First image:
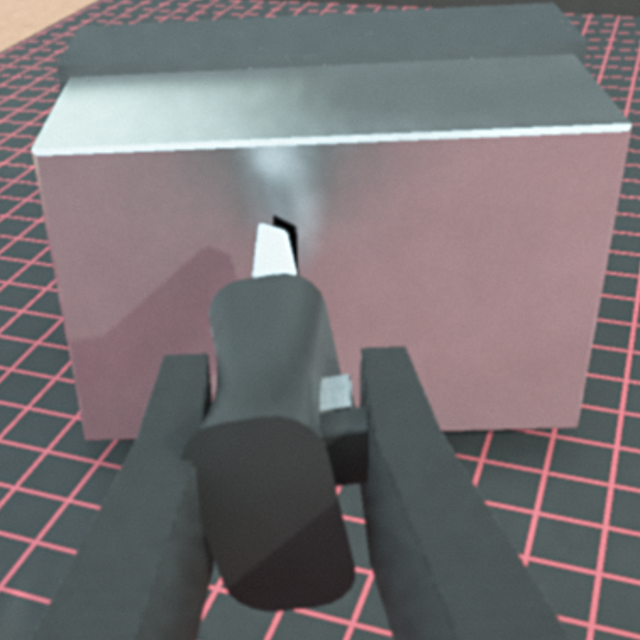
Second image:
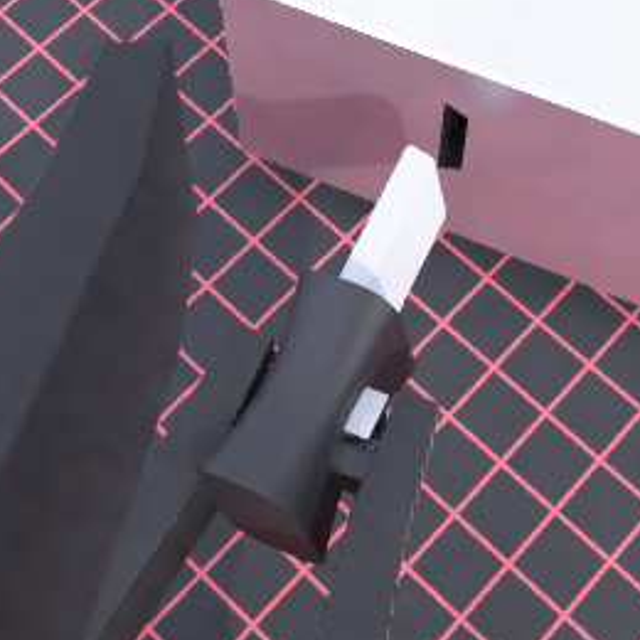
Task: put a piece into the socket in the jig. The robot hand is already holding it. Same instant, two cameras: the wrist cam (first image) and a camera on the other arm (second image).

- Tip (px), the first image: (286, 280)
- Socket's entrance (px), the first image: (286, 274)
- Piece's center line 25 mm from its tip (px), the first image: (281, 361)
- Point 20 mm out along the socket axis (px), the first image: (287, 332)
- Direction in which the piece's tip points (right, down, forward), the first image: [0.07, -0.58, 0.82]
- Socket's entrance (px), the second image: (452, 140)
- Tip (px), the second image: (429, 183)
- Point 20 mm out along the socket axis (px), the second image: (407, 241)
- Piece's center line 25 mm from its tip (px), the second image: (363, 315)
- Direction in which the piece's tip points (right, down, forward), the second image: [0.43, -0.79, 0.44]
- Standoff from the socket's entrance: 11.1 mm
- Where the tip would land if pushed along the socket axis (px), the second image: (454, 127)
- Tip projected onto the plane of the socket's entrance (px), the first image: (285, 250)
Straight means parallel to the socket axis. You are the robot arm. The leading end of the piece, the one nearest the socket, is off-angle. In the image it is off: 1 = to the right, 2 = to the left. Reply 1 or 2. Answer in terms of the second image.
1
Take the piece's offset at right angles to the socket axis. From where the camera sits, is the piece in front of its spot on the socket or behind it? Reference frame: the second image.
in front
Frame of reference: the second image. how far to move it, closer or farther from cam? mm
farther, 4.7 mm
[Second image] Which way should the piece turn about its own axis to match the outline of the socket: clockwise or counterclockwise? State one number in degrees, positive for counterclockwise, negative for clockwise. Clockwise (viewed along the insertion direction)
-11
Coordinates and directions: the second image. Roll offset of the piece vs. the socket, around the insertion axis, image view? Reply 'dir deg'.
ccw 11
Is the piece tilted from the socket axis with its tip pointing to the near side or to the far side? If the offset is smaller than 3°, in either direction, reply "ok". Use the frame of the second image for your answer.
ok
